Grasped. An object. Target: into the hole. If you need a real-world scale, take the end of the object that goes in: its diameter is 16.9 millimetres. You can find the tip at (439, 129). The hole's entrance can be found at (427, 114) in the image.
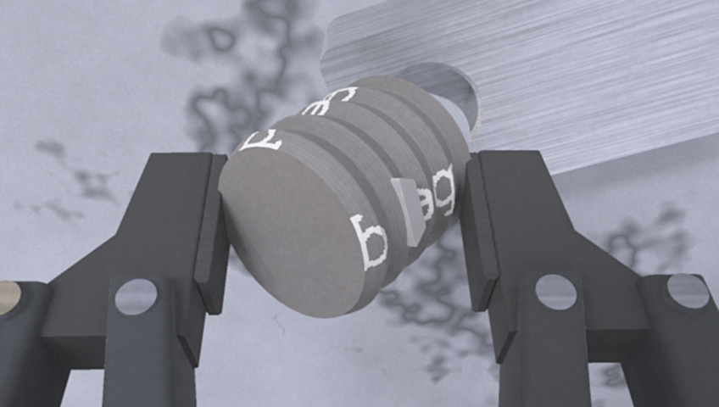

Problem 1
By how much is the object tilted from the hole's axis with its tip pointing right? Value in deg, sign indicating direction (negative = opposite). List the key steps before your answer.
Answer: Tip at (439, 129)
30 mm back along its center line: (325, 208)
If it were straight, that would be at (457, 240)
The difference has a component of 127.0 px left
At about 7.66 px/mm, that's 127.0 / 7.66 = 16.6 mm
Its rear end leans asin(16.6 / 30) = 34° that way, so its tip points right
=> 34

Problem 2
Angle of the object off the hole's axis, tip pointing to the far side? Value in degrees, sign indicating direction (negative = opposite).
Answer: 10

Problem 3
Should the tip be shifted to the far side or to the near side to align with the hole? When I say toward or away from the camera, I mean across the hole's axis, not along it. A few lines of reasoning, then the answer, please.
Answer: Tip at (439, 129), hole at (427, 114)
Gap along the axis ≈ 10.8 mm
Pushed straight in, it lands at (434, 100)
Its miss has a component of 12.7 px to the near side
Scale that way ≈ 5.01 px/mm
Offset = 12.7 / 5.01 = 2.5 mm
=> far side

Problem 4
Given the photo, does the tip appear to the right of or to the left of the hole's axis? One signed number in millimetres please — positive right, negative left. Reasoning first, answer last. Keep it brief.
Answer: Tip at (439, 129), hole at (427, 114)
Gap along the axis ≈ 10.8 mm
Pushed straight in, it lands at (434, 100)
Its miss has a component of 9.0 px right
Scale that way ≈ 5.59 px/mm
Offset = 9.0 / 5.59 = 1.6 mm
=> 1.6

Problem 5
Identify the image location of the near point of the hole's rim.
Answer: (420, 67)

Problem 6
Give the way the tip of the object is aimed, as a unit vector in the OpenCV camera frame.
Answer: [0.59, -0.43, 0.68]
